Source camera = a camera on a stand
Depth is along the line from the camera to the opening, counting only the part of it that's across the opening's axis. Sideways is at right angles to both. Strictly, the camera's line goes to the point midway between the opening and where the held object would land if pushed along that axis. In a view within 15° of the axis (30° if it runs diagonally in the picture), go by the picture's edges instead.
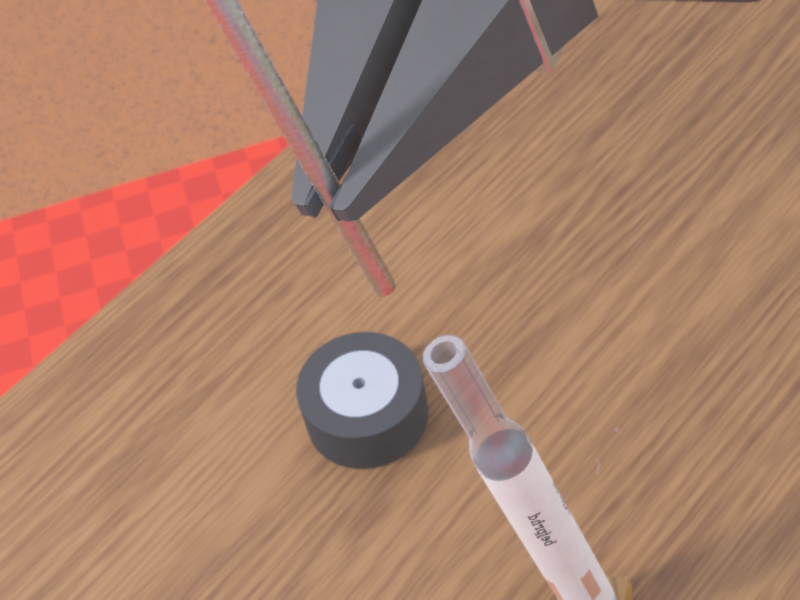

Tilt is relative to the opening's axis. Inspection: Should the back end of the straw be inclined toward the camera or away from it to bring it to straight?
The back end should be inclined 2° toward the camera.
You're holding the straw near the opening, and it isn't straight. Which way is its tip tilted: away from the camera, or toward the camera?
toward
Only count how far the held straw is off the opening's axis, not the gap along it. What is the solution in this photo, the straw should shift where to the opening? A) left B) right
B
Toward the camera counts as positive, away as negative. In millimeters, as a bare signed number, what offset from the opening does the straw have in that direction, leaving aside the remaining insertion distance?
-5
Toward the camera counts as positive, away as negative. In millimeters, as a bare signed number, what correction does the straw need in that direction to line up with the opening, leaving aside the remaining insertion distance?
5
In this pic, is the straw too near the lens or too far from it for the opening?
Too far
